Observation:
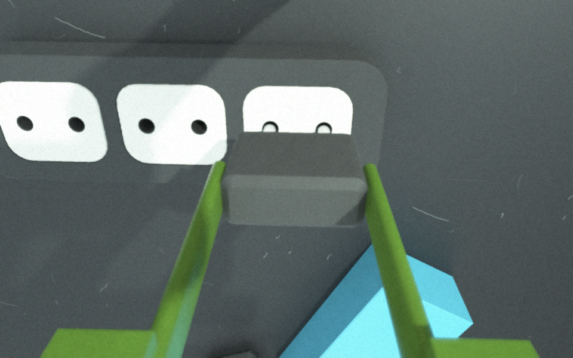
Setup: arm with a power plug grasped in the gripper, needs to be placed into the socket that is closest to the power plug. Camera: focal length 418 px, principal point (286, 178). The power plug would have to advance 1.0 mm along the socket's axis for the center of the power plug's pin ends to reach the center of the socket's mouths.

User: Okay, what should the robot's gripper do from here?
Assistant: It's lined up and straight, so guide it straight in.
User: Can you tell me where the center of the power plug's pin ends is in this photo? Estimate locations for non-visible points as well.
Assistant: (296, 130)
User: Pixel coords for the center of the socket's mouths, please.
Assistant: (297, 129)
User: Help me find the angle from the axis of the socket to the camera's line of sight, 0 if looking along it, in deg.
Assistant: 22°
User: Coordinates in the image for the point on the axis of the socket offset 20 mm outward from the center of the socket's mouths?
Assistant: (296, 153)
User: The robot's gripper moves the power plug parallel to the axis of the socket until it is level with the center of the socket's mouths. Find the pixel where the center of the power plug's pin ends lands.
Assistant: (296, 129)
